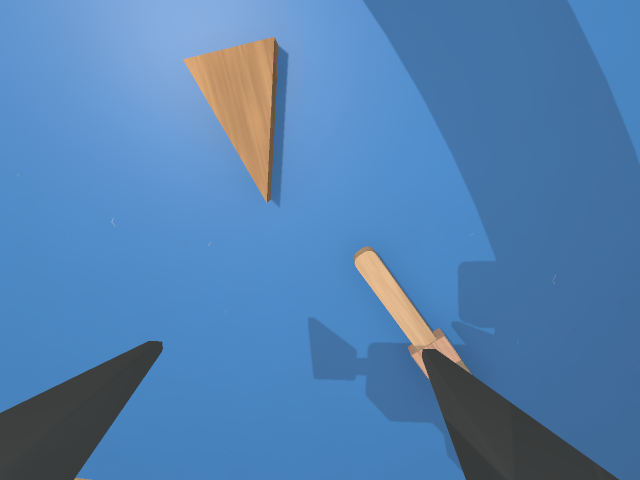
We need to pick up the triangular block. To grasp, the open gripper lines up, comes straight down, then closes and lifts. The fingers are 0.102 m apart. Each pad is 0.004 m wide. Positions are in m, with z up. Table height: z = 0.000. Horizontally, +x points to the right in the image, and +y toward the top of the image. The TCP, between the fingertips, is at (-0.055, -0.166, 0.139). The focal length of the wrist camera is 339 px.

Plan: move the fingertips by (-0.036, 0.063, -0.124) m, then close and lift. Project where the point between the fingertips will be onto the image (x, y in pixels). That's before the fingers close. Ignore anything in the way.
(258, 168)

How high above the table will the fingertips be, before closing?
0.014 m

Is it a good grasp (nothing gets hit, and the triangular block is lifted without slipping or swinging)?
Yes

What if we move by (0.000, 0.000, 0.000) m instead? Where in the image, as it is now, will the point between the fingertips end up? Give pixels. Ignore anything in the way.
(291, 349)

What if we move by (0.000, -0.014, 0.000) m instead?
(292, 379)
